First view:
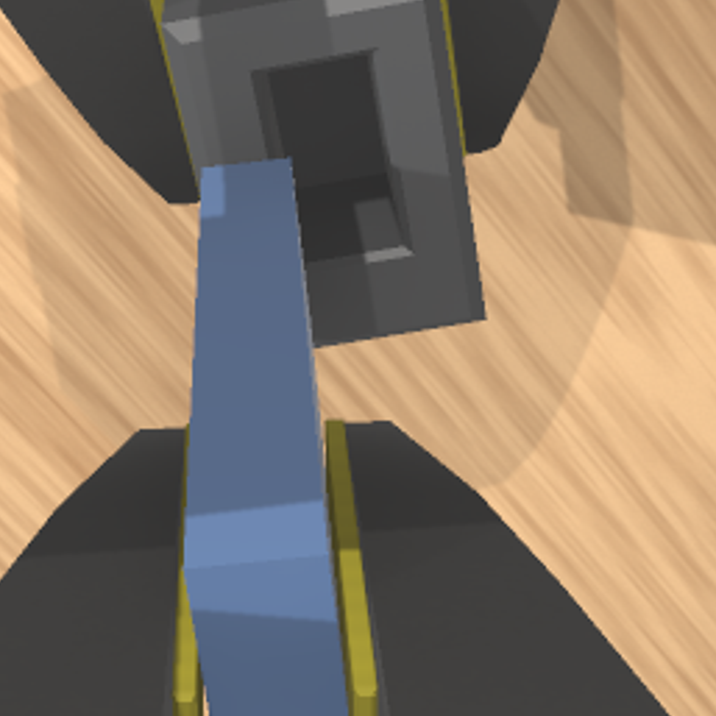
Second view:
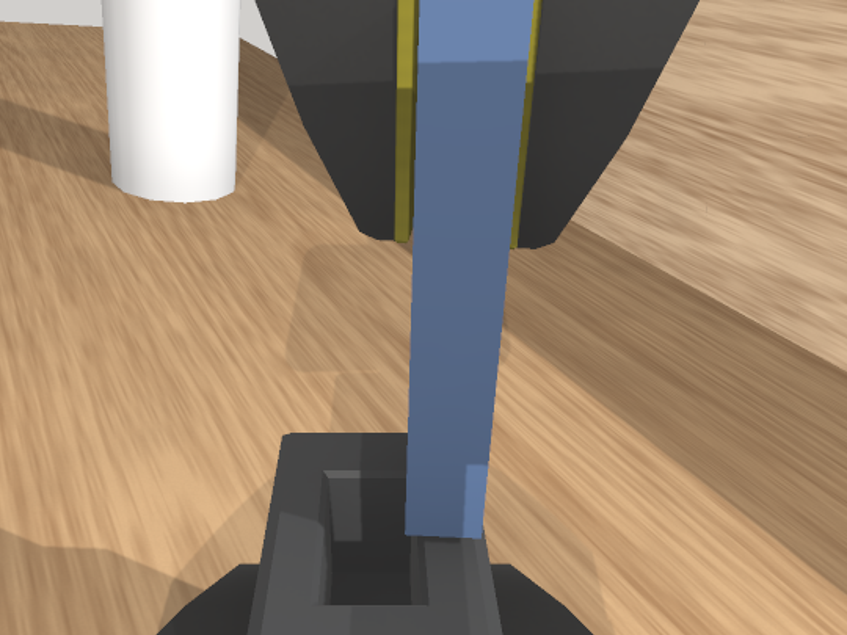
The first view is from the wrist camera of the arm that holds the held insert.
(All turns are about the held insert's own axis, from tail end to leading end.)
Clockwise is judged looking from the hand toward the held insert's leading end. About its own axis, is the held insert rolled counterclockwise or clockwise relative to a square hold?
Counterclockwise

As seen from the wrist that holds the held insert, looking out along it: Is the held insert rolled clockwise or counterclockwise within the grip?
Counterclockwise

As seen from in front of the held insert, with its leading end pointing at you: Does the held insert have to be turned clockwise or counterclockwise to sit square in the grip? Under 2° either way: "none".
Counterclockwise
